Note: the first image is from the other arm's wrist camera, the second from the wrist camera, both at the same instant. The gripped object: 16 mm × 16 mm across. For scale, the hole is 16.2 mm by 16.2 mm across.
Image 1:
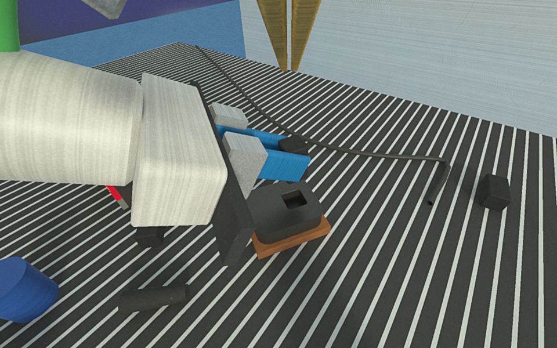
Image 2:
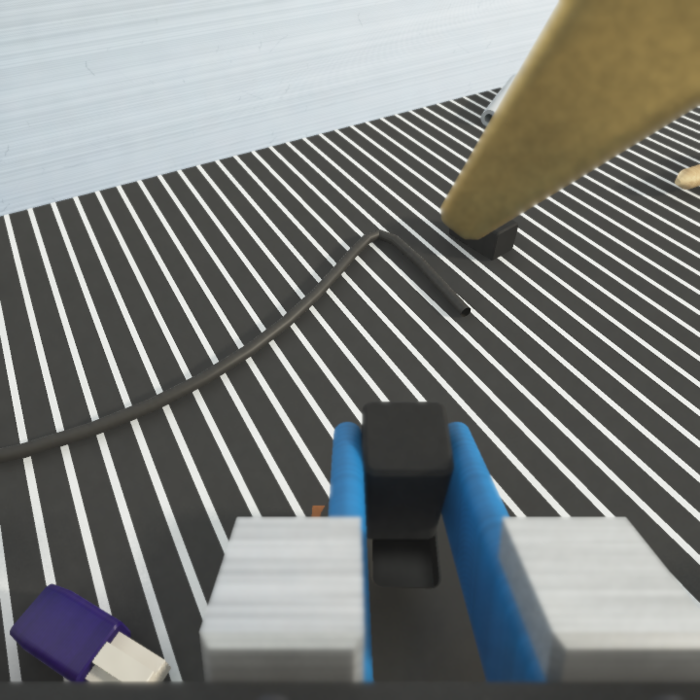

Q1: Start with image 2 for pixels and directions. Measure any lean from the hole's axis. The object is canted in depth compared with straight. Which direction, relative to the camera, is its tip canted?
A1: Away from the camera
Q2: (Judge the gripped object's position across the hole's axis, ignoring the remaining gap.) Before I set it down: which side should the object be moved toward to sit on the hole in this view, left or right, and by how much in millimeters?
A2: Right, 3.4 millimeters
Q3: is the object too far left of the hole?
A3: yes
